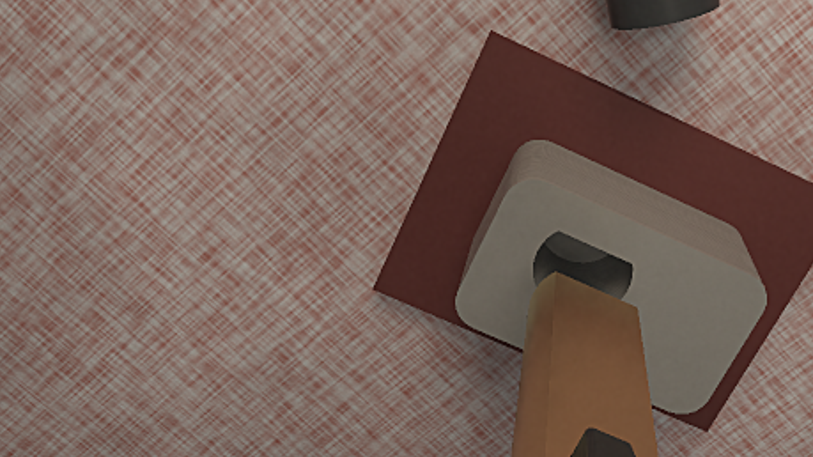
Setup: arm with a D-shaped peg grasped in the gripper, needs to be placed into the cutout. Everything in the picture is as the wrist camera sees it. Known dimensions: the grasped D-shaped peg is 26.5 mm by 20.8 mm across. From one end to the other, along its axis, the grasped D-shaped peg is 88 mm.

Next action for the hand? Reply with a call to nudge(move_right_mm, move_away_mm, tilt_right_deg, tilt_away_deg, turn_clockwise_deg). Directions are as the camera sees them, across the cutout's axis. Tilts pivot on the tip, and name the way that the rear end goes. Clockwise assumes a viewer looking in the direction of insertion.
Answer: nudge(0.0, 0.0, 0, 0, 0)
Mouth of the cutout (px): (582, 271)
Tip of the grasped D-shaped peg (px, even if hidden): (583, 312)
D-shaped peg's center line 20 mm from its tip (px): (583, 358)
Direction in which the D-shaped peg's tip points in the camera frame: [0.01, -0.30, 0.95]
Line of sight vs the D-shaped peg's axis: 29 degrees
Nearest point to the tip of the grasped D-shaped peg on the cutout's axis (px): (583, 312)
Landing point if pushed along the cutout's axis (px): (582, 271)
